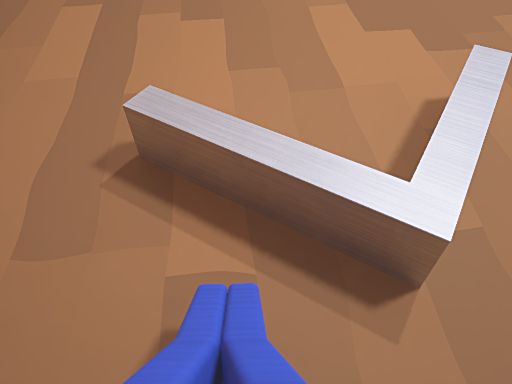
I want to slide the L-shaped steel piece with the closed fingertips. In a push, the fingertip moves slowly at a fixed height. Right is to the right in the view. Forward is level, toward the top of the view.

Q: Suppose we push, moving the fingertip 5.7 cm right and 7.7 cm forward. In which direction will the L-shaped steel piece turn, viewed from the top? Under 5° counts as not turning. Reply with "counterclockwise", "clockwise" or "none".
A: none

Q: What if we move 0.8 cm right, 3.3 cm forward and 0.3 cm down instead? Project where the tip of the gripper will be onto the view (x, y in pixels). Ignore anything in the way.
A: [252, 231]
